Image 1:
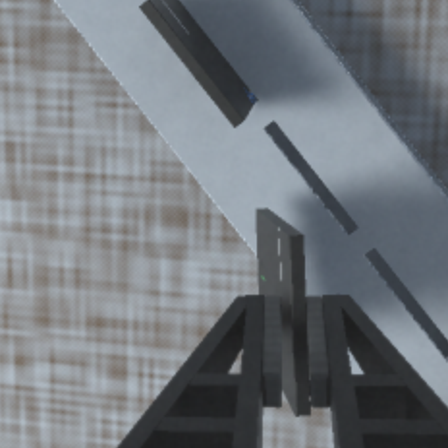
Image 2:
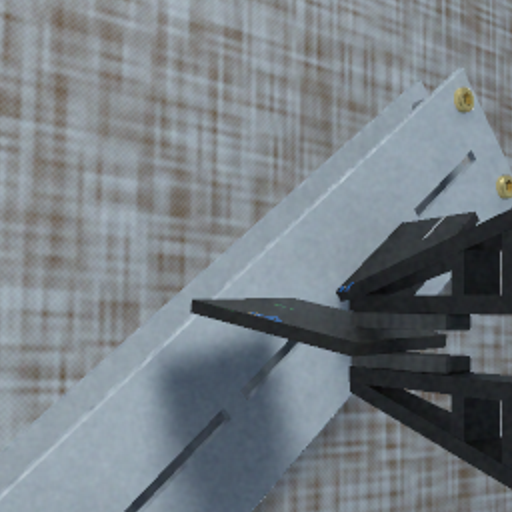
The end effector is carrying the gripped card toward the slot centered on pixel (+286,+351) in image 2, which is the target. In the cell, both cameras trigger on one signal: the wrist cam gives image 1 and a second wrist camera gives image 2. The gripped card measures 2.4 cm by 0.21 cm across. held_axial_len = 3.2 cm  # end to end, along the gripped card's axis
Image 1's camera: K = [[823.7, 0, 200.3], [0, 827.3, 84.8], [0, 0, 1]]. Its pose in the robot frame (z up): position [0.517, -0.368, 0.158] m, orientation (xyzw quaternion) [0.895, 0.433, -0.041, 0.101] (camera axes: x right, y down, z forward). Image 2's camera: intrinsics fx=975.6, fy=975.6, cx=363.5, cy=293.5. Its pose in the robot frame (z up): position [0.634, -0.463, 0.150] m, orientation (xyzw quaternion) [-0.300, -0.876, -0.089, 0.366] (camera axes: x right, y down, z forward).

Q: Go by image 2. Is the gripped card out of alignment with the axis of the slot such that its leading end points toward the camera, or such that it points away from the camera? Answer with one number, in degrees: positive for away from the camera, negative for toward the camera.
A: -9.7

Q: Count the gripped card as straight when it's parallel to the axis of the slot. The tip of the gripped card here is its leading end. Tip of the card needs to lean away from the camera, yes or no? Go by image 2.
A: Yes

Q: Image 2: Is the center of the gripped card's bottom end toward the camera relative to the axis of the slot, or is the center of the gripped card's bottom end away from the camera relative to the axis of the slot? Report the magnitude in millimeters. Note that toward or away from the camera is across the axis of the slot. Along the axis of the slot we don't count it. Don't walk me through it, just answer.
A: toward, 15.2 mm

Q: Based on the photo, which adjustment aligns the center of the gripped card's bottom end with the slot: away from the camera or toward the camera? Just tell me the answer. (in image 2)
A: away

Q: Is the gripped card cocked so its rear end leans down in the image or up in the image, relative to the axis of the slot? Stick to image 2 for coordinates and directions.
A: down

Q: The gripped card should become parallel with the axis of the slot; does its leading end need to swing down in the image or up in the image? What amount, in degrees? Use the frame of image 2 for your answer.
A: down, 14.1 deg

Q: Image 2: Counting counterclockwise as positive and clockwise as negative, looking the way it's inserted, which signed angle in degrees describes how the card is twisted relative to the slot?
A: -36.5°
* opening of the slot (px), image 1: (310, 178)
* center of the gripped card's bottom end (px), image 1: (263, 278)
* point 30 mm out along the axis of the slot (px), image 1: (304, 232)
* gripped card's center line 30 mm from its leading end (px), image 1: (297, 322)
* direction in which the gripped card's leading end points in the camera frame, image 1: [-0.07, 0.03, 1.00]
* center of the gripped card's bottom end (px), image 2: (243, 304)
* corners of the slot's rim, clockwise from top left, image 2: (321, 305), (328, 316), (247, 401), (240, 390)
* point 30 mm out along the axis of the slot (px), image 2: (406, 347)
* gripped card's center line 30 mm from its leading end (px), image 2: (392, 342)
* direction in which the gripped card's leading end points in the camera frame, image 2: [-0.80, -0.18, 0.58]
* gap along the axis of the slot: 8.3 mm
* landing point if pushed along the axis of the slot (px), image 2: (214, 307)
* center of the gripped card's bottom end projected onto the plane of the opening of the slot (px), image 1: (267, 261)
